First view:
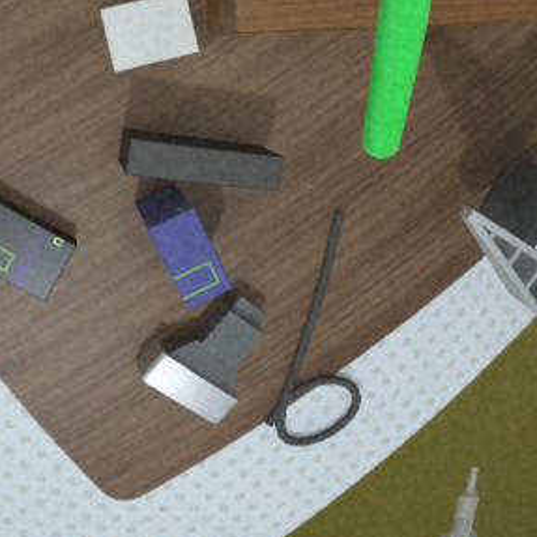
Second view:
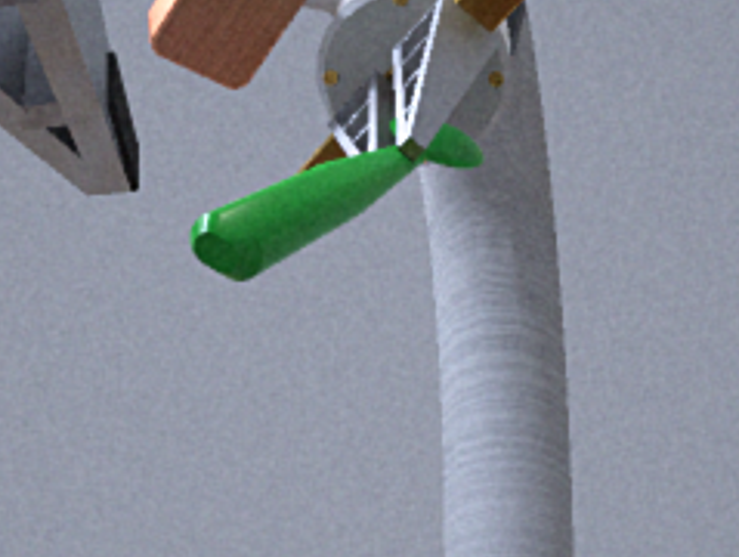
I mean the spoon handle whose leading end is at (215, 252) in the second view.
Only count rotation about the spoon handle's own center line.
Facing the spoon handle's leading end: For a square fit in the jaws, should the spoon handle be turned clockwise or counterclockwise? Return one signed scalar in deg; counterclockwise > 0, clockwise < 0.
-17
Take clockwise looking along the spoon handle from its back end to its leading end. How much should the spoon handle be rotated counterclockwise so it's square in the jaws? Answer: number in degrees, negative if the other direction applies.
17
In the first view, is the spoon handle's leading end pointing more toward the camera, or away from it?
Away
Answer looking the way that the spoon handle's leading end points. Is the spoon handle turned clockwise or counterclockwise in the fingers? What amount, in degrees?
17° clockwise
